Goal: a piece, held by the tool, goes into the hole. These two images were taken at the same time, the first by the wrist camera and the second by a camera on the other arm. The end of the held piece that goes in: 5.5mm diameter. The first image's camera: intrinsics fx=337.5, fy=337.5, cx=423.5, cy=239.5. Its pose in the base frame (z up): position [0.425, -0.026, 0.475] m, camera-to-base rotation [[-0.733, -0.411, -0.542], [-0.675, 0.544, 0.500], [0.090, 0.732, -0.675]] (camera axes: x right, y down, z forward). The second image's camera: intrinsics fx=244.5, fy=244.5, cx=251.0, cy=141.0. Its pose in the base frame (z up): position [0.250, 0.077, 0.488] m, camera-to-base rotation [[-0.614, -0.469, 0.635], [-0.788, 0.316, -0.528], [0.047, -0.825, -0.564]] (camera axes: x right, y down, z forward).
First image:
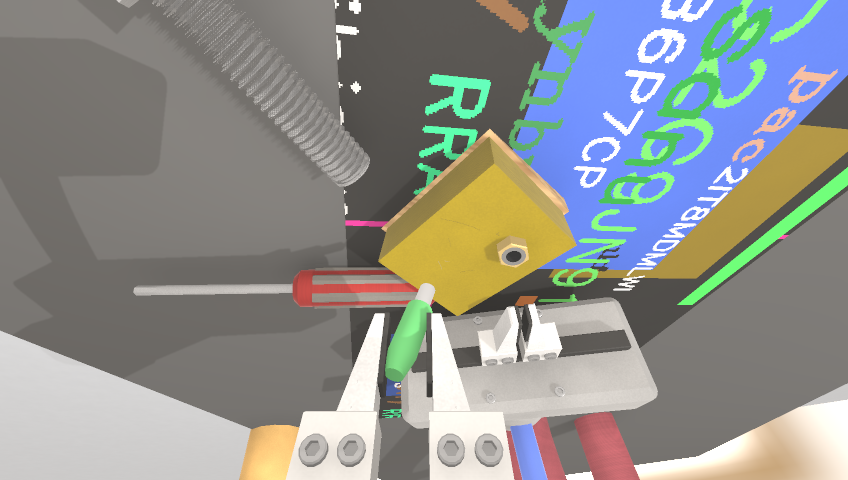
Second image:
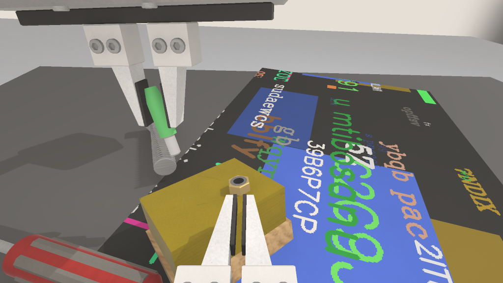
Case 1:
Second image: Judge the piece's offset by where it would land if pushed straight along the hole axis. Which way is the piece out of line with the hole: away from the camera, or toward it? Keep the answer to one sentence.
It is out of line away from the camera.

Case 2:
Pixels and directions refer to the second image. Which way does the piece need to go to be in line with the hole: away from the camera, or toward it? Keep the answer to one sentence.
It needs to go toward the camera.

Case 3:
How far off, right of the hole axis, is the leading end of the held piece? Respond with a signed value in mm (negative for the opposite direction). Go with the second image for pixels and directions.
-29.5

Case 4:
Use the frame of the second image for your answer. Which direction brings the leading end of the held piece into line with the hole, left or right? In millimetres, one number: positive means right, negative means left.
29.5

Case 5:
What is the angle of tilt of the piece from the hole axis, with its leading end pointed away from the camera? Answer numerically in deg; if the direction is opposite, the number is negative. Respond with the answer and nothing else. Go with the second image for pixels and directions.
-9

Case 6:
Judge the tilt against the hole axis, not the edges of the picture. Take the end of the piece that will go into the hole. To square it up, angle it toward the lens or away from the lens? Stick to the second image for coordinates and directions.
Away from the lens

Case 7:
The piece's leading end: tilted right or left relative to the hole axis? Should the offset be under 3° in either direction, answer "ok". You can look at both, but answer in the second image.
Right

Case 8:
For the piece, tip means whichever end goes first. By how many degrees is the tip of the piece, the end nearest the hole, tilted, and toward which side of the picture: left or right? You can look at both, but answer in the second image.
8° to the right
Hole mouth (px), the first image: x=513, y=256
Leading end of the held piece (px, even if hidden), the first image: x=428, y=287
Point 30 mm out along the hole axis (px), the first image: x=526, y=319
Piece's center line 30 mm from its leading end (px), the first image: x=400, y=356
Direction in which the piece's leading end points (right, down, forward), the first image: [0.27, -0.53, 0.80]
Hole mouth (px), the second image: x=238, y=180
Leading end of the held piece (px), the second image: x=176, y=154
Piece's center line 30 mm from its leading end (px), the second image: x=154, y=99
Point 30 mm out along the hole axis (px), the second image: x=231, y=129
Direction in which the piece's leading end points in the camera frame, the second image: [0.26, 0.92, 0.29]
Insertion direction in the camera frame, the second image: [0.09, 0.91, 0.41]
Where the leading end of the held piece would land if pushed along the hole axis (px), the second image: x=182, y=181
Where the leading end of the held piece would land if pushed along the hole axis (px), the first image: x=431, y=255
